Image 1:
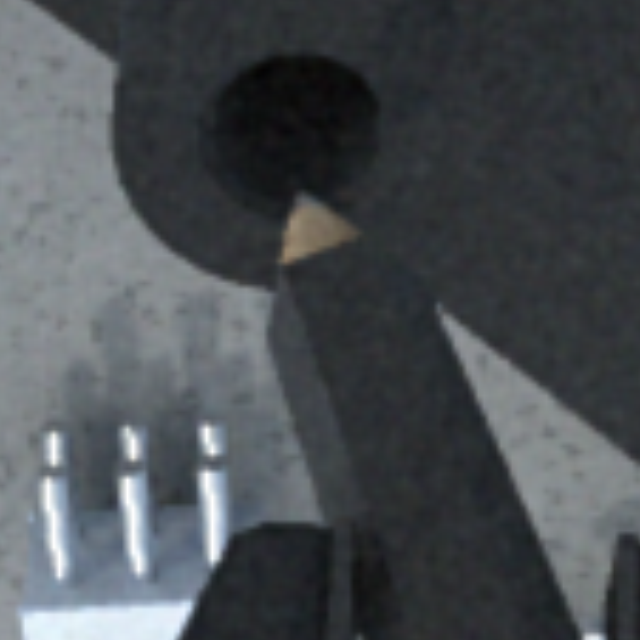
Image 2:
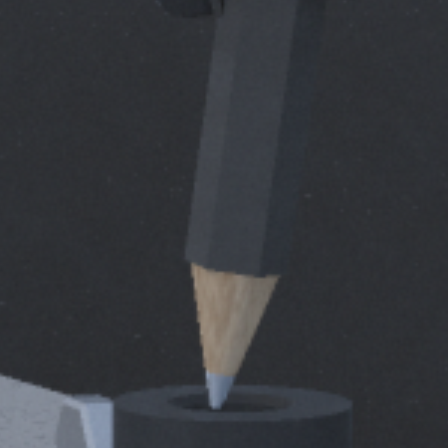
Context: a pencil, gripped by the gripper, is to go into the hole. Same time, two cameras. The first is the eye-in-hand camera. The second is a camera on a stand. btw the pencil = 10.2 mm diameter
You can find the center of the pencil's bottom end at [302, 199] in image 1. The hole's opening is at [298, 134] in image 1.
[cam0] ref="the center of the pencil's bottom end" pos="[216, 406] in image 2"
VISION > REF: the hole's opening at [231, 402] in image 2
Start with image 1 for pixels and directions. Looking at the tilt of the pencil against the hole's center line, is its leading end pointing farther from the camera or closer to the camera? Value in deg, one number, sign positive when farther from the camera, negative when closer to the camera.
0

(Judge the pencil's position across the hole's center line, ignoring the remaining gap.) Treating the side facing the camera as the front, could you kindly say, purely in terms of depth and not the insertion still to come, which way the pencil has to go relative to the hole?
Toward the front

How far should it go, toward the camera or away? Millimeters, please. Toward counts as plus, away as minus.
+5 mm

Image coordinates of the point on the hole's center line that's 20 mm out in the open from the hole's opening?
[308, 290]

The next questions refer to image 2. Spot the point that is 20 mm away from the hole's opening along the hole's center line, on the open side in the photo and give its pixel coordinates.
[231, 203]

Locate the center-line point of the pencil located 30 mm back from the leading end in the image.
[257, 107]

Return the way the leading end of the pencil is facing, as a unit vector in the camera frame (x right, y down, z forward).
[-0.13, 0.99, 0.11]

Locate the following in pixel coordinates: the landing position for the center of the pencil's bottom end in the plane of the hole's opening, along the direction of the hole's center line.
[216, 409]

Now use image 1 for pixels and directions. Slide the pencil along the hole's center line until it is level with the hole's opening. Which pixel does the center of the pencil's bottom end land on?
[302, 198]

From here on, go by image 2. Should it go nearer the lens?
No

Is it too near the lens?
Yes

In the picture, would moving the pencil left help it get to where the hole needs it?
No

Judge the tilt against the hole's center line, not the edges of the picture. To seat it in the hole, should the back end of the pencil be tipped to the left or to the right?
left

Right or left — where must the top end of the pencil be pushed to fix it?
It must be pushed to the left.

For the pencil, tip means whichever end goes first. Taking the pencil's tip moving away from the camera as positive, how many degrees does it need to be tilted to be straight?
-3°

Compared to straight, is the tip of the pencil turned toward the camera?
No
